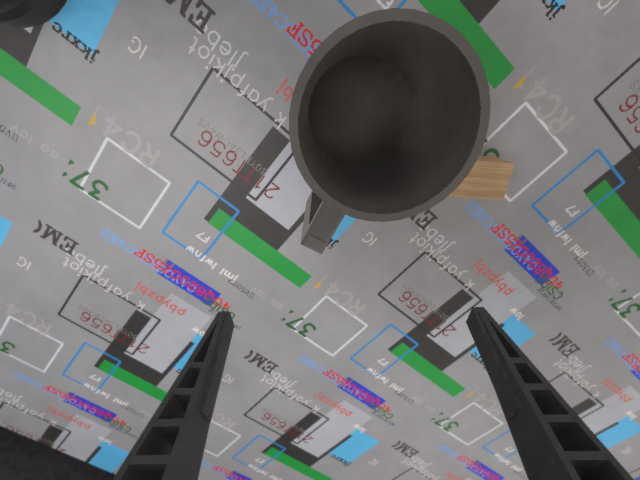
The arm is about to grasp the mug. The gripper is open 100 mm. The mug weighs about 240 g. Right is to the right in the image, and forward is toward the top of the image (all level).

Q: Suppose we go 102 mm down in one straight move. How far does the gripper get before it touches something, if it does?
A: All the way
